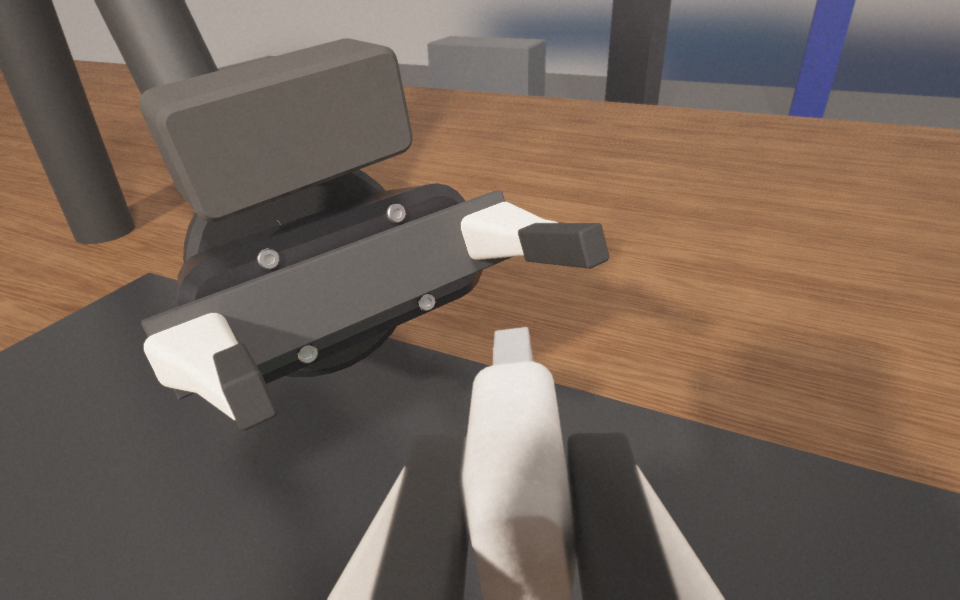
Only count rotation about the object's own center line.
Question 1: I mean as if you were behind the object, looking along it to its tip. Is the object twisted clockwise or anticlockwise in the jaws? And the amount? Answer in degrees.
Anticlockwise, 6 degrees
